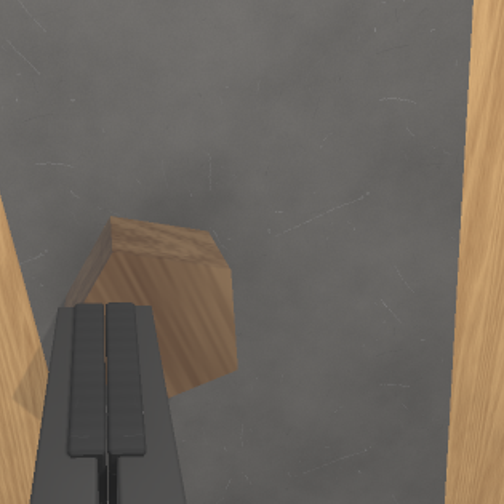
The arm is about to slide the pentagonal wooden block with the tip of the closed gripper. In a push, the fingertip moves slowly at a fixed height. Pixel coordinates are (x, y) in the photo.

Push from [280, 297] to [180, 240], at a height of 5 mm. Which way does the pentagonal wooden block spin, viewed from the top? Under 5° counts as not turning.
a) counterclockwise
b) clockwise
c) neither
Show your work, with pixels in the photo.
In the photo, it goes mostly left.
The center of mass is at [150, 306]. Projected to the push's height, it's at [147, 289].
The push's line passes above the center of mass.
Pushing left, above the center of mass, turns it counterclockwise.
Answer: a
